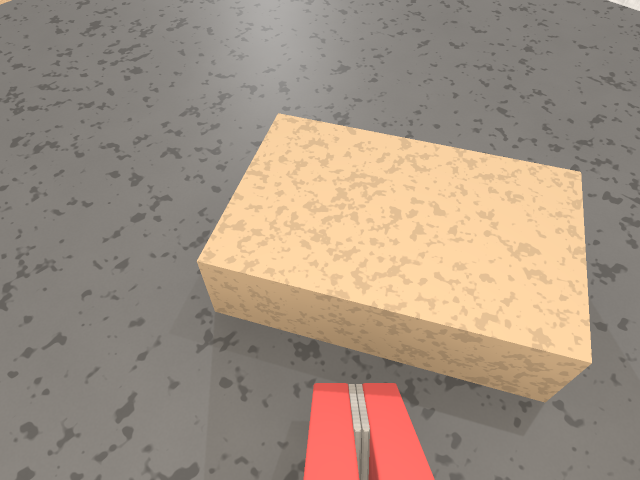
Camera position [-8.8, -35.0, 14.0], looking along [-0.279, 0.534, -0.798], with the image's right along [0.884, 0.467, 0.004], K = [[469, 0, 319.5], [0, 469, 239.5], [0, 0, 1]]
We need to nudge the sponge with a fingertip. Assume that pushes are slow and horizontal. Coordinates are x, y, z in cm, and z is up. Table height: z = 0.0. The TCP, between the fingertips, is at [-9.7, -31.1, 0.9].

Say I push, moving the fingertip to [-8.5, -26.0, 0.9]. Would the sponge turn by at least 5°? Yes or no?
Yes

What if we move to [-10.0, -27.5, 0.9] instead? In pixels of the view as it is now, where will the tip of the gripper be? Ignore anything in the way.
[396, 309]

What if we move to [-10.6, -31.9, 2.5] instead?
[312, 408]

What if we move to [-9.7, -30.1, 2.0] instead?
[373, 369]

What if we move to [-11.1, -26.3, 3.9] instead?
[388, 208]

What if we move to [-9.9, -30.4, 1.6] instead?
[360, 382]

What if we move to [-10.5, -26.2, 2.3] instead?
[400, 247]
